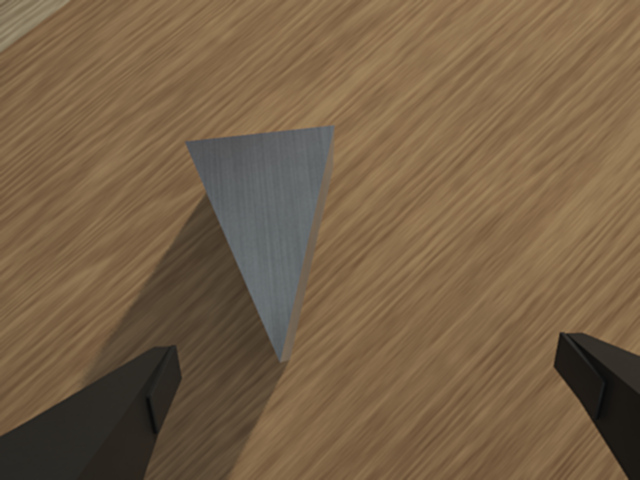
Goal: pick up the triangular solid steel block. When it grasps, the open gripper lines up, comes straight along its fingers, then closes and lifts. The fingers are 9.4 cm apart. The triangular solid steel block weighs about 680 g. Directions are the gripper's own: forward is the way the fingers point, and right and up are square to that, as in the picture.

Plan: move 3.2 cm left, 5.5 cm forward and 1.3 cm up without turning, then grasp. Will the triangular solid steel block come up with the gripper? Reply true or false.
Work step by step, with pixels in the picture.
Open fingertips: (126, 236) and (393, 227)
Their height above the table: 3.5 cm
Way in: clear.
The fingers overlap it by 1.2 cm from their tips.
Width at the pads: 3.2 cm
Once gripped, the pads press on it about 20° from head-on.
Weight: about 680 g
Center of mass: (272, 220)
The pads can hold that.
Answer: true

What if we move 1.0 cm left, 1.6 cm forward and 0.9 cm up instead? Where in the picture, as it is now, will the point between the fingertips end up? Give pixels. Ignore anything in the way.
(323, 293)

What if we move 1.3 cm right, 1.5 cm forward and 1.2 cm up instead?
(410, 281)

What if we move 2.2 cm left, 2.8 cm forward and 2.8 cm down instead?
(290, 377)

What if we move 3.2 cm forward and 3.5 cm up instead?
(356, 184)
